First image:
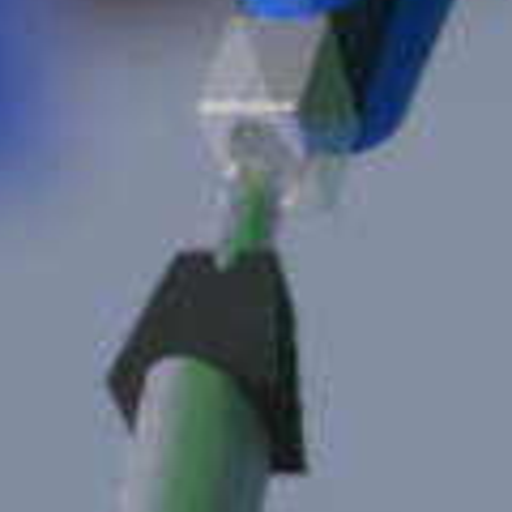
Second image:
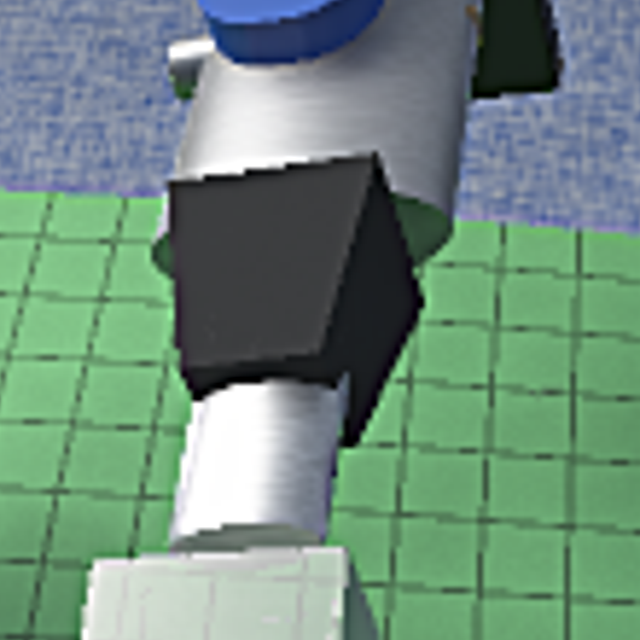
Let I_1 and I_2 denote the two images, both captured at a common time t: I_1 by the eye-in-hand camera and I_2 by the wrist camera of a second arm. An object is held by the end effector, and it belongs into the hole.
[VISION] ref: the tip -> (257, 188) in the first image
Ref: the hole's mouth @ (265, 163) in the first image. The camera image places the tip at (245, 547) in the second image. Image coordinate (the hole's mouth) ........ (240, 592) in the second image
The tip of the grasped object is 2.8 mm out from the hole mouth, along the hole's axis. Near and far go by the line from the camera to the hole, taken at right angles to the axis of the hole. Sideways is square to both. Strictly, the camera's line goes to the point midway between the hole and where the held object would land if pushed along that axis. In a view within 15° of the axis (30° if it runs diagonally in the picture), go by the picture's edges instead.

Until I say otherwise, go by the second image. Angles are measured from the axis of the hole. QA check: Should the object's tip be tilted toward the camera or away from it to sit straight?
The tip should be tilted 5° away from the camera.
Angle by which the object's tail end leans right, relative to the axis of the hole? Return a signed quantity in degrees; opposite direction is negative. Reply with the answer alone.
2
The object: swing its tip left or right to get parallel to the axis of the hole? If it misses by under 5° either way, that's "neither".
neither
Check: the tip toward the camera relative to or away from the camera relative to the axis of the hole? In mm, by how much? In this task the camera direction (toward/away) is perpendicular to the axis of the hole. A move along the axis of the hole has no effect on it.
0 mm
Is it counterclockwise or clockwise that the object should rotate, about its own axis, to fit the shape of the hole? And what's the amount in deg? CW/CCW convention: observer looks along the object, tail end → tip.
4° counterclockwise
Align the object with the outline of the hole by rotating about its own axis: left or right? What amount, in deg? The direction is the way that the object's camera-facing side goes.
4° right
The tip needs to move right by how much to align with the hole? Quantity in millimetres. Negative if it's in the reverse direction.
0
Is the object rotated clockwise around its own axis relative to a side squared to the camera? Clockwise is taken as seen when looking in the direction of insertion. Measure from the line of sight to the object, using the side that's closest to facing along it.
yes
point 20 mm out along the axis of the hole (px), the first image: (201, 361)
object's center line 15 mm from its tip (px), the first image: (226, 338)
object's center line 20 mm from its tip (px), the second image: (292, 279)
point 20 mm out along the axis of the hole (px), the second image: (278, 295)
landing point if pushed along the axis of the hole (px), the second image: (239, 592)
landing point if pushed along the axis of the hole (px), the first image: (265, 162)
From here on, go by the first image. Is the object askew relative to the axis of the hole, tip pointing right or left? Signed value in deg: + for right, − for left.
-5
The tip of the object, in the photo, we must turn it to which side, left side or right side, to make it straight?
right
